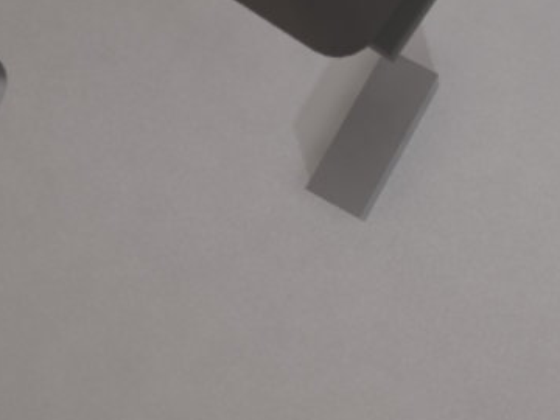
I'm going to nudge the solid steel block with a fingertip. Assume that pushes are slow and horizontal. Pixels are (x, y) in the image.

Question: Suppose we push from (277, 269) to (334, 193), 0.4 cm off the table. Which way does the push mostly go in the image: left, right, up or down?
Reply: up

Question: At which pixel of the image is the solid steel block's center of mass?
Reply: (375, 135)

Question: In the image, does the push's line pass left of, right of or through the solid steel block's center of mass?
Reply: Through it

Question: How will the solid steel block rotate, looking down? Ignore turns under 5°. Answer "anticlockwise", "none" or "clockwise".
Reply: none
